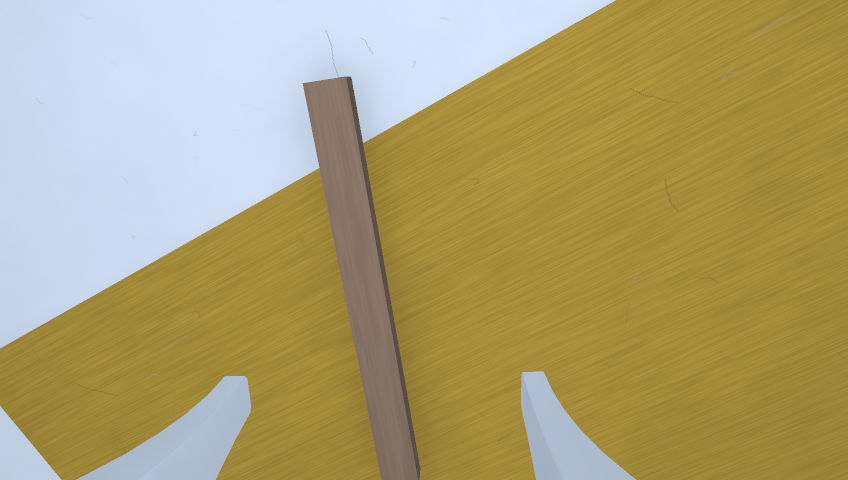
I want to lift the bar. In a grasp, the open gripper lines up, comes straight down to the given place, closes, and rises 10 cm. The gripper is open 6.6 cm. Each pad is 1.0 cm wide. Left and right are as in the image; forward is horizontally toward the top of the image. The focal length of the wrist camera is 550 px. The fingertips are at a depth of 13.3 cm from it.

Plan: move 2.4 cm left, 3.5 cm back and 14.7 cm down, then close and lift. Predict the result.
It's held firmly, and lifts cleanly.

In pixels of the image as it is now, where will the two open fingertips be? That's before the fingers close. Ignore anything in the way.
(306, 300) and (433, 297)

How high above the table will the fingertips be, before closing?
0.7 cm

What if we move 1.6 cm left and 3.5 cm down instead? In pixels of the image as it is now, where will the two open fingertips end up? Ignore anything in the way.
(236, 330) and (452, 327)

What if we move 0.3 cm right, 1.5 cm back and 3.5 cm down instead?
(301, 375) and (513, 372)

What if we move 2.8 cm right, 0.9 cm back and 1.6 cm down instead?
(373, 392) and (616, 389)

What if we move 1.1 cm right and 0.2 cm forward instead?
(294, 387) and (569, 384)

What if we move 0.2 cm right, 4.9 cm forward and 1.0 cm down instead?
(254, 188) and (533, 179)

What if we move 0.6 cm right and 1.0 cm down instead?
(287, 372) and (541, 369)

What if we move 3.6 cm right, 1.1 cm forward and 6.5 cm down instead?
(412, 266) and (603, 262)
